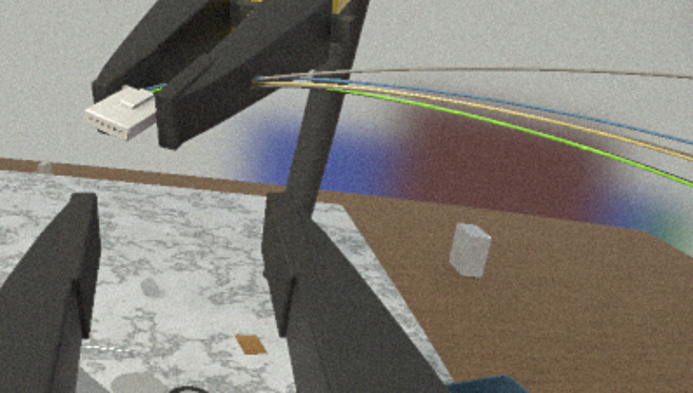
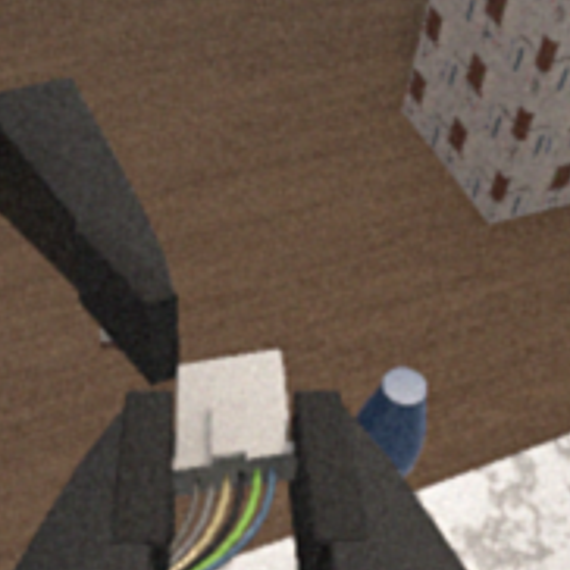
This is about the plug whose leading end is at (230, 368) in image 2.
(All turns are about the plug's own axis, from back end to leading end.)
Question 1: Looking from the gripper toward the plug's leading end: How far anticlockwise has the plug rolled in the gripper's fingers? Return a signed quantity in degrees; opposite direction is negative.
+12
